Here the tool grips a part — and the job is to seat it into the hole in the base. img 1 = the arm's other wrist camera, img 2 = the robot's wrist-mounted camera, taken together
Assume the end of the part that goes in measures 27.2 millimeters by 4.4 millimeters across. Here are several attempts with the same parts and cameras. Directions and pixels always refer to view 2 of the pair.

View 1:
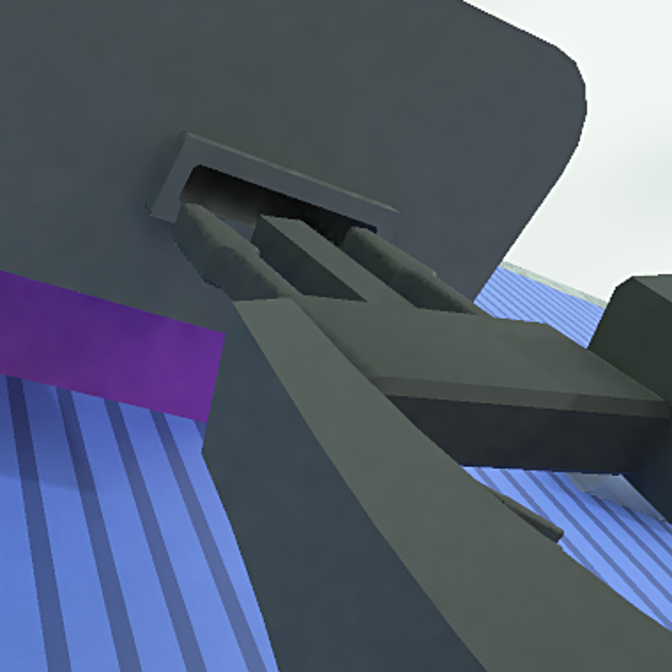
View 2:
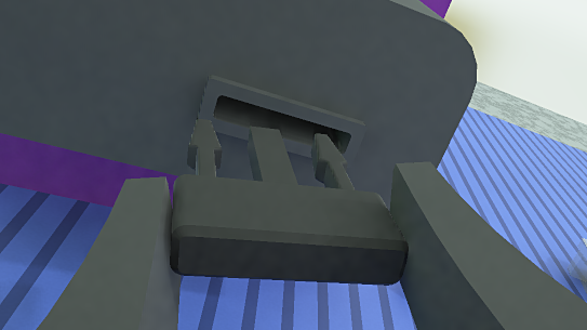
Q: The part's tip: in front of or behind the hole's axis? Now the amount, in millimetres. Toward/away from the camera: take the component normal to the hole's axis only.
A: In front, 1.8 mm
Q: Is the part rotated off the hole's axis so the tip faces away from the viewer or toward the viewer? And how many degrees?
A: Away, 2°
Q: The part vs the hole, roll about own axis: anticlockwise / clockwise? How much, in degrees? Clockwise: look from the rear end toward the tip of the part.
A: Anticlockwise, 9°
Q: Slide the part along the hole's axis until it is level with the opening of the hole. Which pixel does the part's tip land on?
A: (259, 123)

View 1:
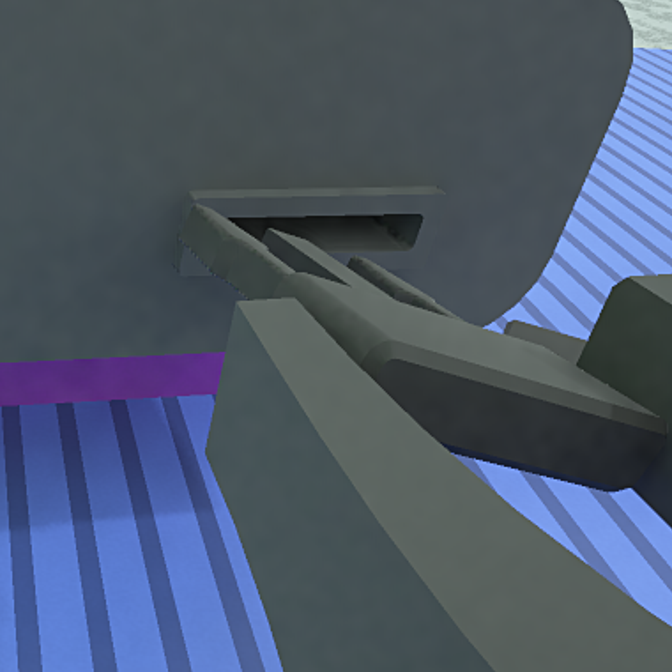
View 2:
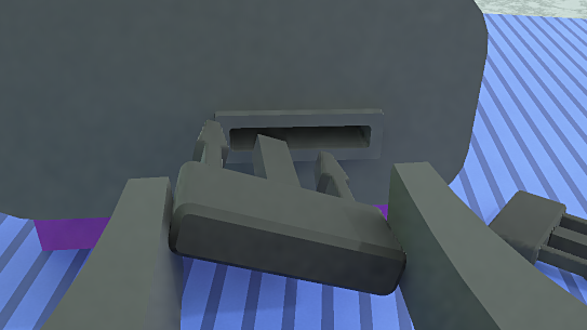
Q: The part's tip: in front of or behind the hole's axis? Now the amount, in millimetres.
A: In front, 1.5 mm
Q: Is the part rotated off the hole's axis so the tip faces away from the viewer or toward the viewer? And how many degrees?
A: Away, 7°
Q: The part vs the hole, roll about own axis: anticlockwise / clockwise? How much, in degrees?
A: Clockwise, 17°
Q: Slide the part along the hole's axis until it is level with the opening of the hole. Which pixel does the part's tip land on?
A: (267, 138)

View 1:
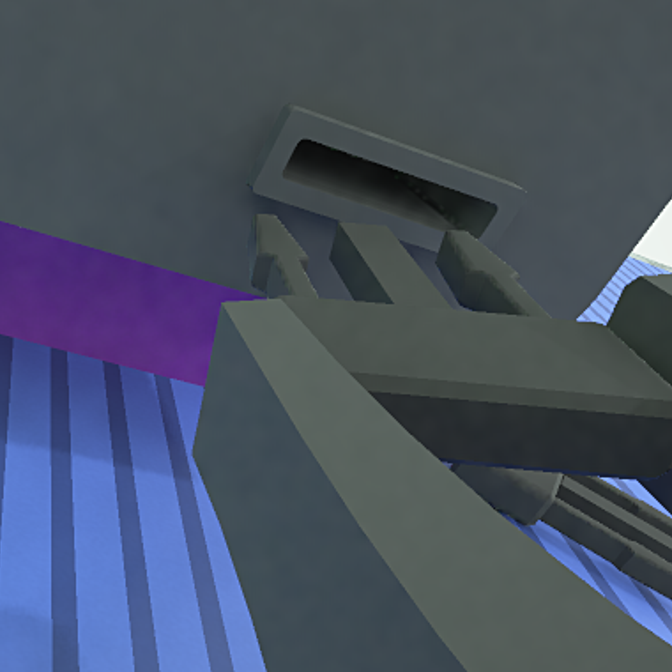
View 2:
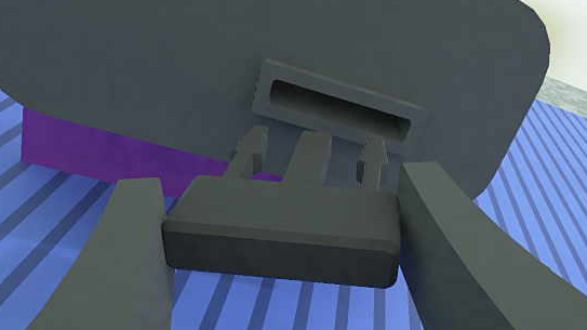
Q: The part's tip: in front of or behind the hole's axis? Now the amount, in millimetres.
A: Behind, 3.6 mm
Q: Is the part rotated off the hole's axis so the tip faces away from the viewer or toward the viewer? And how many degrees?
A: Away, 5°
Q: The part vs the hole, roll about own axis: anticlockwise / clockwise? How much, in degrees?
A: Anticlockwise, 16°
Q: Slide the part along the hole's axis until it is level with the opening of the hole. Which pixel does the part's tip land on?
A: (316, 134)
